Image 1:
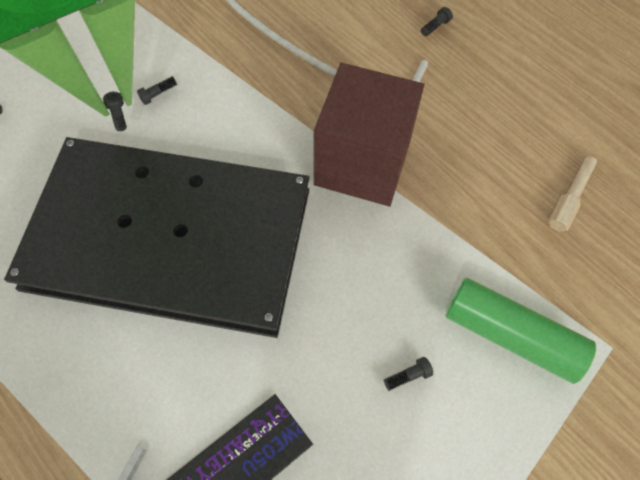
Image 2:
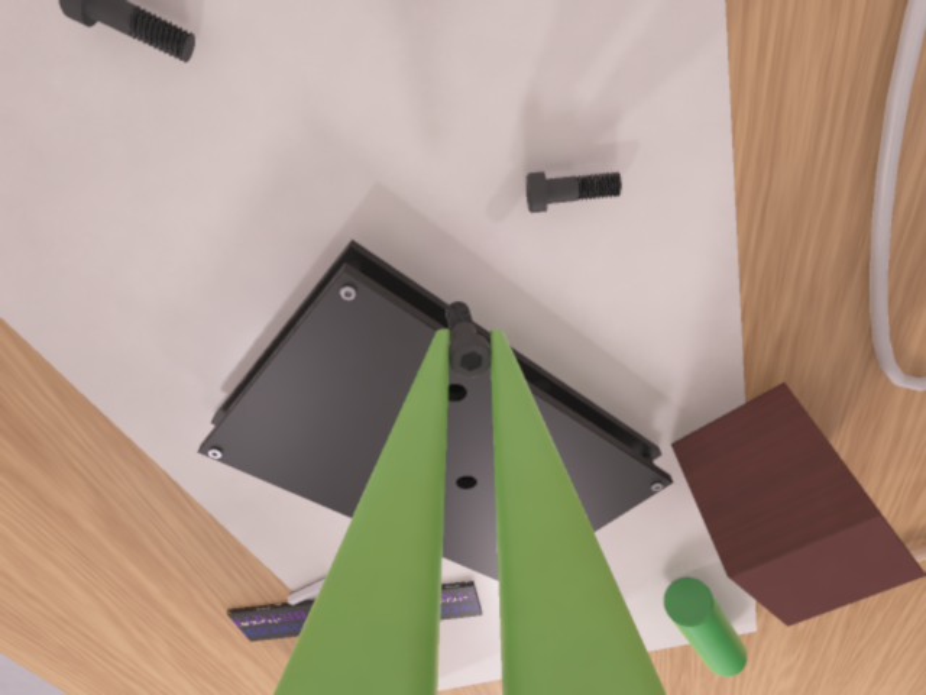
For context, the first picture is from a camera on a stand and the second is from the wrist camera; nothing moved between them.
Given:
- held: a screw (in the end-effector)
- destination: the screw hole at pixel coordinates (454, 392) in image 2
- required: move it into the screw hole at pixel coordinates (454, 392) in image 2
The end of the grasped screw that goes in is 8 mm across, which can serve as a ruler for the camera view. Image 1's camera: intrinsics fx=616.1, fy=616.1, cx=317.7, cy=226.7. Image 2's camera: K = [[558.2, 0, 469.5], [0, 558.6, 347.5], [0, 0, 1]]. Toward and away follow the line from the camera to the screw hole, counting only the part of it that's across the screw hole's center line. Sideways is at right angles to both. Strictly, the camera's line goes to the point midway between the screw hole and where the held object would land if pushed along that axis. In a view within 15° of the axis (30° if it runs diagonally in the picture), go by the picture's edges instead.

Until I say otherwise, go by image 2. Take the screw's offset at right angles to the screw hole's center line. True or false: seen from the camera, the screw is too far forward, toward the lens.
True
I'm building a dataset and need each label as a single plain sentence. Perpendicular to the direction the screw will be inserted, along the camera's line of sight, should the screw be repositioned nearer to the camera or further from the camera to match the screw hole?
It should be repositioned further from the camera.
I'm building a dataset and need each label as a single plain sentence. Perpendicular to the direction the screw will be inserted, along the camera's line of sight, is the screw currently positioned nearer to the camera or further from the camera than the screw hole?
It is positioned nearer to the camera.
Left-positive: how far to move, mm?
1.8 mm
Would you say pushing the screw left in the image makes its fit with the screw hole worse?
No
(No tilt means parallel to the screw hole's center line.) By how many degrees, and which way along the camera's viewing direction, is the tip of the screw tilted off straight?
4° away from the camera
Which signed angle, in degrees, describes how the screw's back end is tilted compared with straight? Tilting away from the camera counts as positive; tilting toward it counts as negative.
-4°
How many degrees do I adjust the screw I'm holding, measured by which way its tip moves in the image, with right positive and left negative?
7°
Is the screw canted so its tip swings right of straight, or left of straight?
Left
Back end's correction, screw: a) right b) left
b
